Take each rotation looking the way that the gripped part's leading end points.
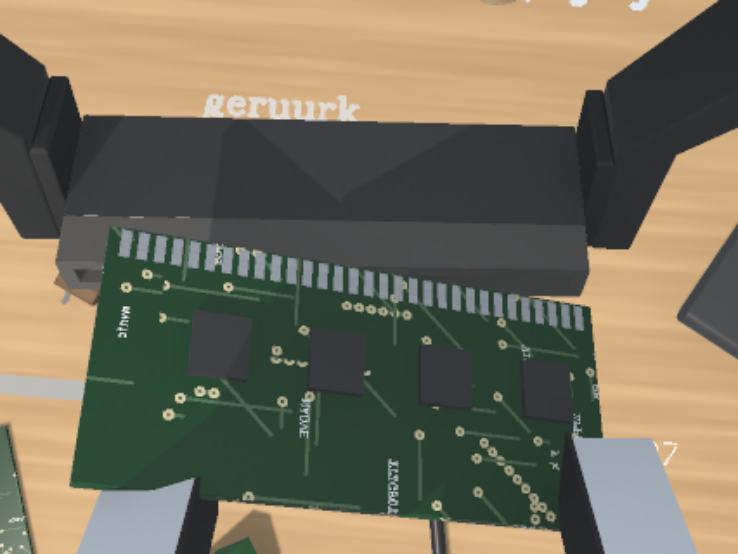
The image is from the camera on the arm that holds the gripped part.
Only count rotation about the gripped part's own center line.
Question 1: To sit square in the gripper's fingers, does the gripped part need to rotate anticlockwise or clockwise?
anticlockwise
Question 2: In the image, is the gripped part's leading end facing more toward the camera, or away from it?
away
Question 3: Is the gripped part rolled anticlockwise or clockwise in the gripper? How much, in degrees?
clockwise, 17.7°
